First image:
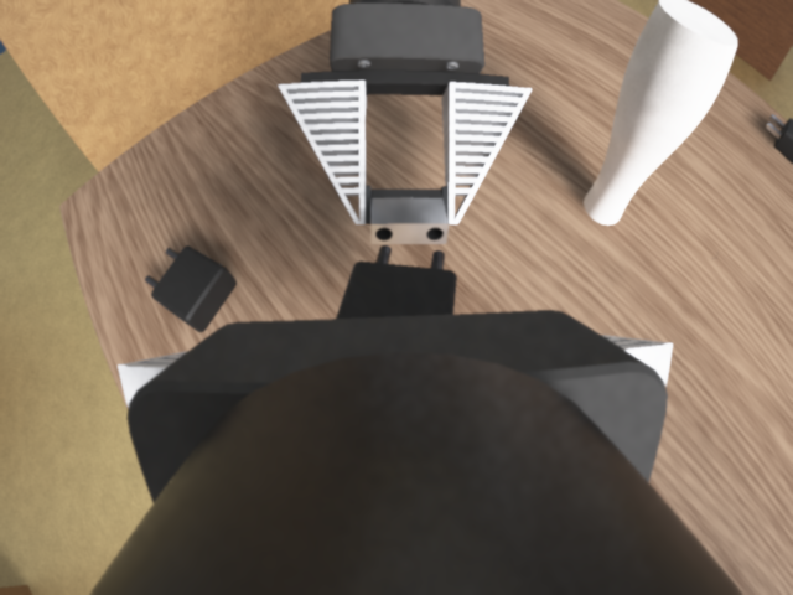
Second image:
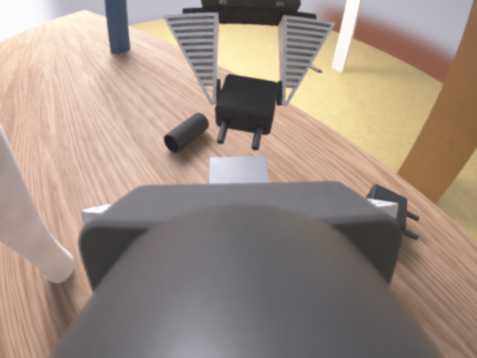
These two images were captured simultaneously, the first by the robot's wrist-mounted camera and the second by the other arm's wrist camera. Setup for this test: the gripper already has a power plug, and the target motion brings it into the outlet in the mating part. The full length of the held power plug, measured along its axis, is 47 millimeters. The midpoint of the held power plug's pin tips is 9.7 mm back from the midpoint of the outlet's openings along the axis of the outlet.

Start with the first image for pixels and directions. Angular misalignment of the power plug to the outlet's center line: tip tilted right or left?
Right
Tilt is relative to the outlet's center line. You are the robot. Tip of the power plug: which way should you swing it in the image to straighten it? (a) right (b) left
b
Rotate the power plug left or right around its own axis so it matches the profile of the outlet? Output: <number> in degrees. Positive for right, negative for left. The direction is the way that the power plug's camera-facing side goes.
2
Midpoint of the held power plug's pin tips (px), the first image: (412, 251)
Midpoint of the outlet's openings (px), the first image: (409, 234)
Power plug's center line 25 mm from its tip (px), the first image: (401, 303)
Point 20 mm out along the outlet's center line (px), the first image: (413, 271)
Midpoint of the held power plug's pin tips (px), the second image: (237, 145)
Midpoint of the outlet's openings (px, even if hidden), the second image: (238, 161)
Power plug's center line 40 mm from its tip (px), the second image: (249, 93)
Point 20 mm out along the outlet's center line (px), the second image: (237, 130)
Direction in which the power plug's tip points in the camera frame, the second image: [-0.18, 0.87, -0.45]
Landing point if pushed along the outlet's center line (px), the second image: (237, 161)
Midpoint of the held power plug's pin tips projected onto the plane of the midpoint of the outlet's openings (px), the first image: (410, 234)
